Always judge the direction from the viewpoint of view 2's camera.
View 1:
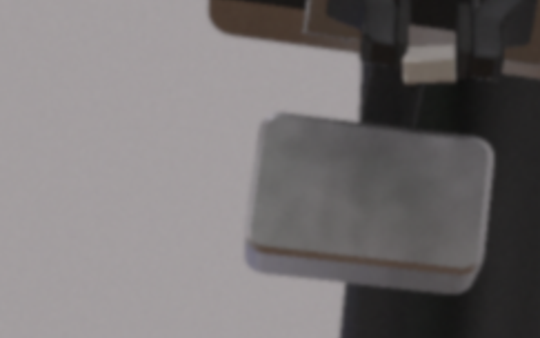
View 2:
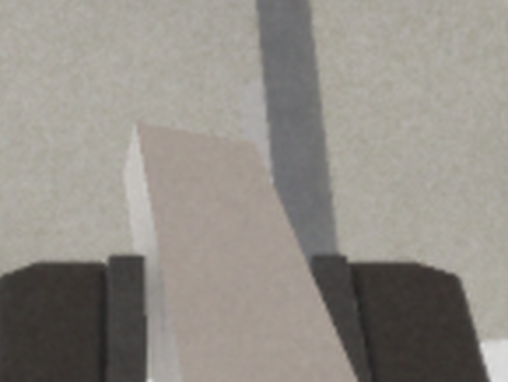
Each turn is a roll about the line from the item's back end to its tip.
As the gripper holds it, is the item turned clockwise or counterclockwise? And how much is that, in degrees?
clockwise, 11 degrees
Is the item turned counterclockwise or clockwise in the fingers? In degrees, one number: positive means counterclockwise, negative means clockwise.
-11
